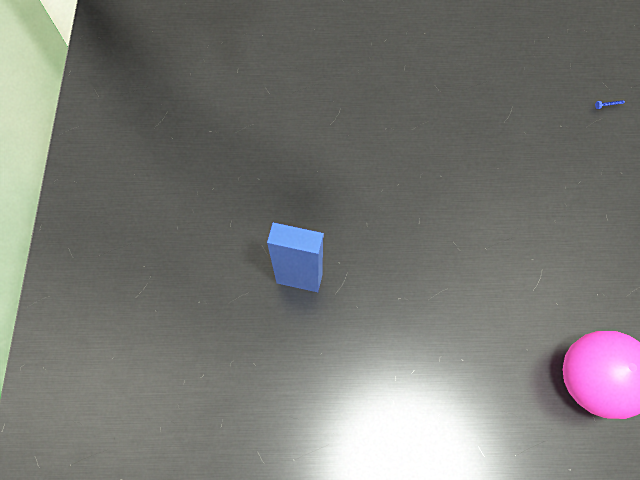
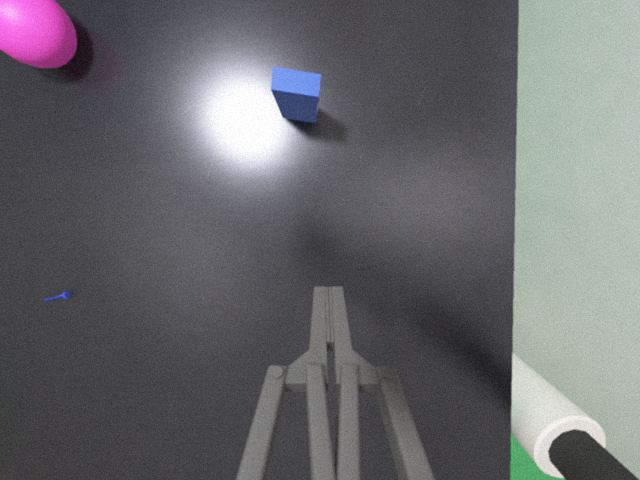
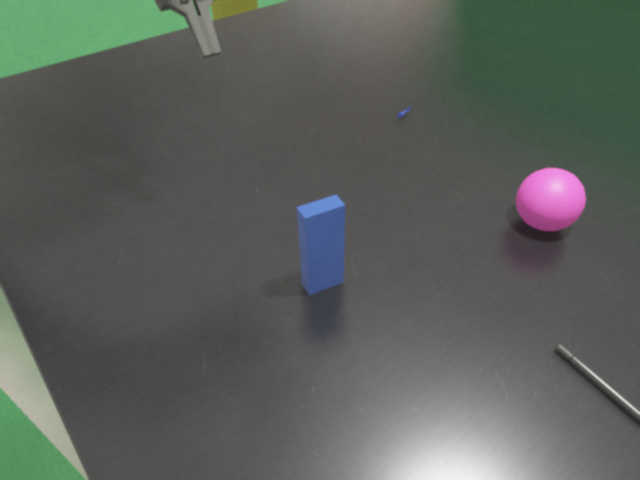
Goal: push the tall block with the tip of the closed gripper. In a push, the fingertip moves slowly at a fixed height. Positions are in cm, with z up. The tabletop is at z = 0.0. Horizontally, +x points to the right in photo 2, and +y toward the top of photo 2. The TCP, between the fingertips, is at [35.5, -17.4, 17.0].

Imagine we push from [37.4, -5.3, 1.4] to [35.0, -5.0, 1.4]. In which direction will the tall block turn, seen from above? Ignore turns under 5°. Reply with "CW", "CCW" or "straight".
straight
